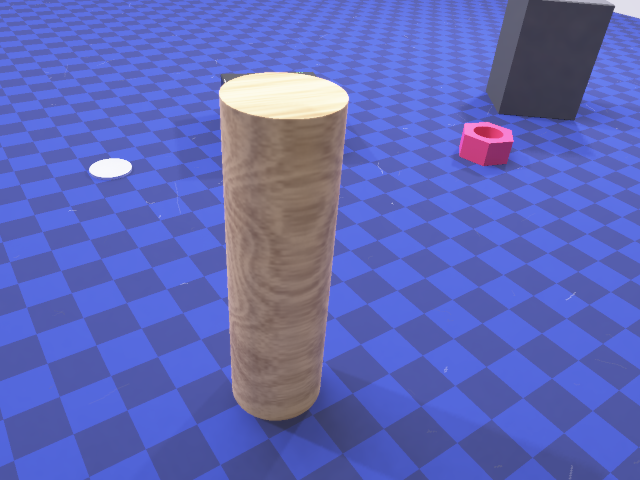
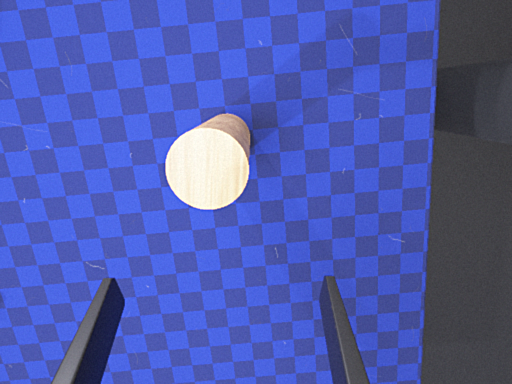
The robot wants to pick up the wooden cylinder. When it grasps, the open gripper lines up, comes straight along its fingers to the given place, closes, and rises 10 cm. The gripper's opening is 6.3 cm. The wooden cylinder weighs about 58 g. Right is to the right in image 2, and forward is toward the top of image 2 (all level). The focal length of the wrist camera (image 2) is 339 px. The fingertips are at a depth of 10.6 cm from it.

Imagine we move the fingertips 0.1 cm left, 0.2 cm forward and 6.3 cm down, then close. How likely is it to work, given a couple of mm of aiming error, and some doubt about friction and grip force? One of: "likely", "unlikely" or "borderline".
unlikely
